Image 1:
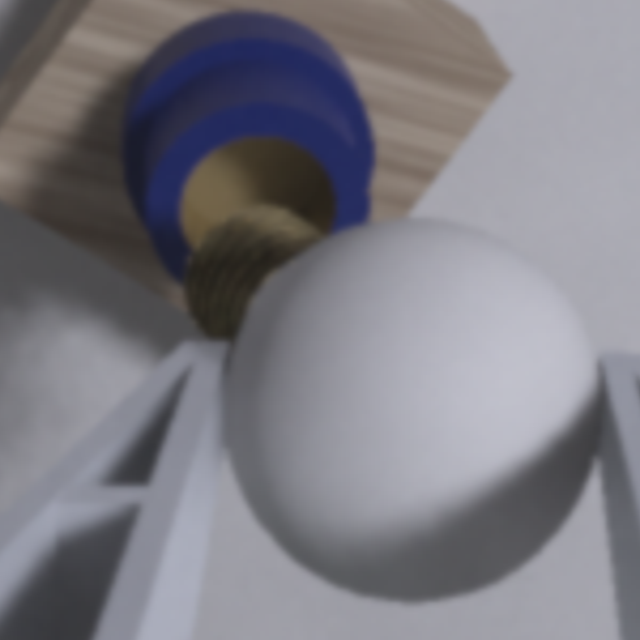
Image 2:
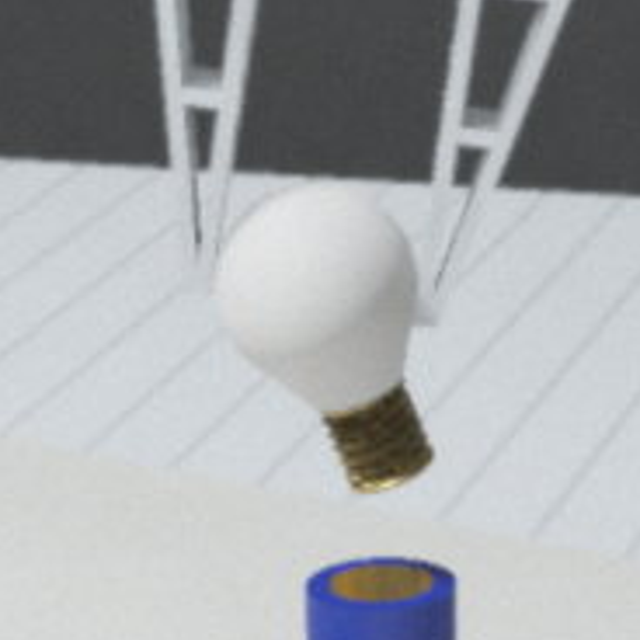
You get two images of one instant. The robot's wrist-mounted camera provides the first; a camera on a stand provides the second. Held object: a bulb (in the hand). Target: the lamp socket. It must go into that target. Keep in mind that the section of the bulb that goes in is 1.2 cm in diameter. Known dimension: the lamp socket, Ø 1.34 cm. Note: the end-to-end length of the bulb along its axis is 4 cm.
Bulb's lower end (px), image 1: (250, 275)
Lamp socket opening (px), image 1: (259, 209)
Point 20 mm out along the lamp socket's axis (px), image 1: (277, 302)
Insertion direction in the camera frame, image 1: [-0.17, -0.27, 0.95]
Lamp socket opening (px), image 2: (381, 583)
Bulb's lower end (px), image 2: (393, 473)
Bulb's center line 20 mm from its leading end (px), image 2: (336, 333)
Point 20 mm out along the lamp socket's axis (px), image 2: (379, 433)
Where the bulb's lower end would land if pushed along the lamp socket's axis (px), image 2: (394, 582)
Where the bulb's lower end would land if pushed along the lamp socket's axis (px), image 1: (239, 209)

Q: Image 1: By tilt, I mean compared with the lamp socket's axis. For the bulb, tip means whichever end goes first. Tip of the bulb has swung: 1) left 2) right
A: 1

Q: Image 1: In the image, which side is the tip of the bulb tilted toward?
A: Left

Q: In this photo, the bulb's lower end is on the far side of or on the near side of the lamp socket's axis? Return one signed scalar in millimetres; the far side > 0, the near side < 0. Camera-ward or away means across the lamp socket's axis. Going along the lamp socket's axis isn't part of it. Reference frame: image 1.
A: -0.3
